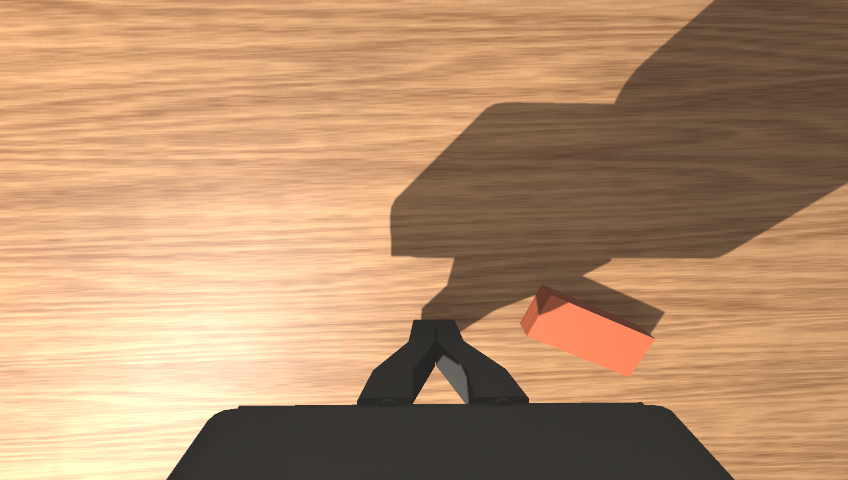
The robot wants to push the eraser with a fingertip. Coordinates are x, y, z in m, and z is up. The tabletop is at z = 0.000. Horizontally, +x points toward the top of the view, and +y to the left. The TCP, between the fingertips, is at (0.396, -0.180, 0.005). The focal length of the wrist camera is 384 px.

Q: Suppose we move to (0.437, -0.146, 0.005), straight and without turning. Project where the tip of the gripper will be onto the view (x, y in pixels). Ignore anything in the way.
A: (355, 247)

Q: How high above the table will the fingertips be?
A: 0.005 m

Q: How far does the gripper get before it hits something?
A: All the way

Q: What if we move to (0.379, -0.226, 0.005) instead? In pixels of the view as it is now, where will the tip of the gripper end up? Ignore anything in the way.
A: (530, 361)

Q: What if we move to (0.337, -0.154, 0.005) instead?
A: (380, 438)

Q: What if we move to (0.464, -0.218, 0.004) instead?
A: (526, 181)
